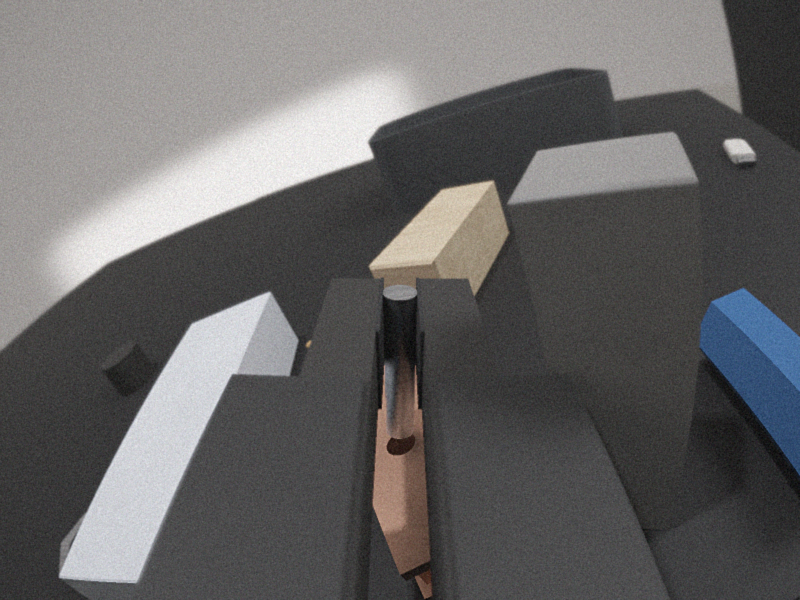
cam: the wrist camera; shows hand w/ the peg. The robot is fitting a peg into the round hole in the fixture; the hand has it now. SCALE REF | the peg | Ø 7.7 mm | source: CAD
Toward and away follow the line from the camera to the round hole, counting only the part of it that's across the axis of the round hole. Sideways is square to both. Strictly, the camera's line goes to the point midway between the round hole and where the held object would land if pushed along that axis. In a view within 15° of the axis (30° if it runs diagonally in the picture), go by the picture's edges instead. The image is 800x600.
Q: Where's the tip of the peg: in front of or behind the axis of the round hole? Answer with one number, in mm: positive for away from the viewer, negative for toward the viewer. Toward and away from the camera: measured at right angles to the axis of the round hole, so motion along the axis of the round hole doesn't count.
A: 2
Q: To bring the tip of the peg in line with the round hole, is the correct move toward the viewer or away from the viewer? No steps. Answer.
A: Toward
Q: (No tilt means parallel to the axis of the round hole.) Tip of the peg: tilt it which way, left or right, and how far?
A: 20° to the right
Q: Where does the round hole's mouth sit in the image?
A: [400, 443]
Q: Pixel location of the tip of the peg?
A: [399, 429]
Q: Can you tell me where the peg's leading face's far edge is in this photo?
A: [395, 420]
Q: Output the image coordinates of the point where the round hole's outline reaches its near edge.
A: [406, 453]
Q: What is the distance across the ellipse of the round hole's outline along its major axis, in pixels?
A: 31 px
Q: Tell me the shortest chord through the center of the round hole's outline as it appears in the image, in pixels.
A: 21 px
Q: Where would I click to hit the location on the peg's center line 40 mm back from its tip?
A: [399, 299]
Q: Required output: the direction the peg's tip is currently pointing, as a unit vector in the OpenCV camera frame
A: [0.00, 0.89, 0.46]
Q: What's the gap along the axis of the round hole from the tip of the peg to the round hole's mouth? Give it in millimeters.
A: 3 mm
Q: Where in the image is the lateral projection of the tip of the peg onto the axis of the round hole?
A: [396, 436]
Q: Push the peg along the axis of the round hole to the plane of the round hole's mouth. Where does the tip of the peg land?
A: [403, 435]
